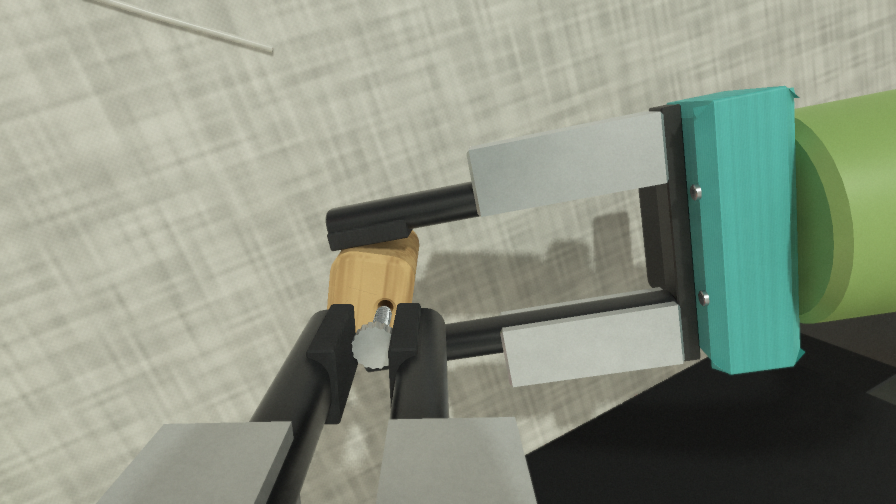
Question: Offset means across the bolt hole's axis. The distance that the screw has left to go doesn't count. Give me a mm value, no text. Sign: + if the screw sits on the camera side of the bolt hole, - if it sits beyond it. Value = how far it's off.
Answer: 5.0
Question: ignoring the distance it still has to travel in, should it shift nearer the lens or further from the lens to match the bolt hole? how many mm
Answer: further from the lens, 5.0 mm
